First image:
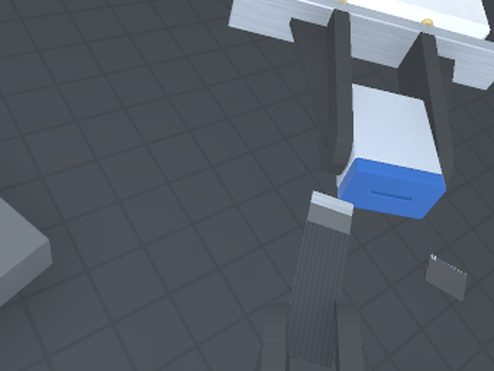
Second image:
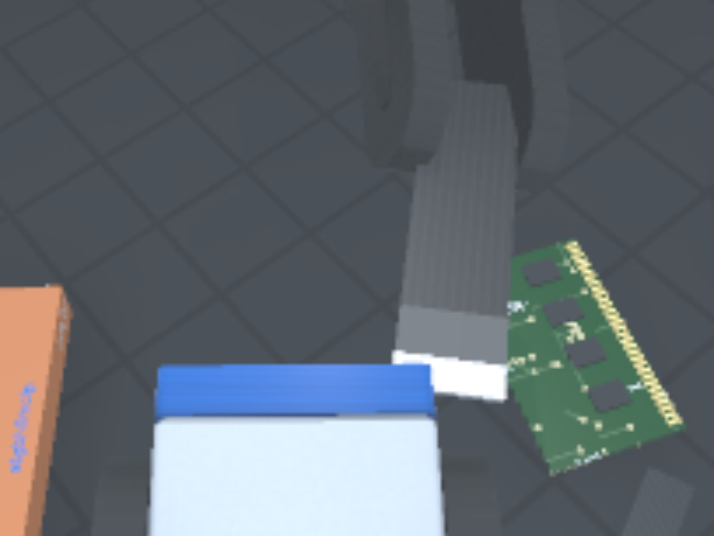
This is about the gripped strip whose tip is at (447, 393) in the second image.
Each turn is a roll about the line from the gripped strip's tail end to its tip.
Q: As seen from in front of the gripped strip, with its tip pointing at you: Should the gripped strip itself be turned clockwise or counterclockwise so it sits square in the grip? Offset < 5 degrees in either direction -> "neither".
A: clockwise
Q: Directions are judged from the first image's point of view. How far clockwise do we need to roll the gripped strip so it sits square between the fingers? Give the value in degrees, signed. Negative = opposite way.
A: -19.4
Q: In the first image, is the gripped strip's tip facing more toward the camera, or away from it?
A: away
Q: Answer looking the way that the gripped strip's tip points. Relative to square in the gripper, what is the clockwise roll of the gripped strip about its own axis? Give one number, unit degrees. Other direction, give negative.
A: +19.4
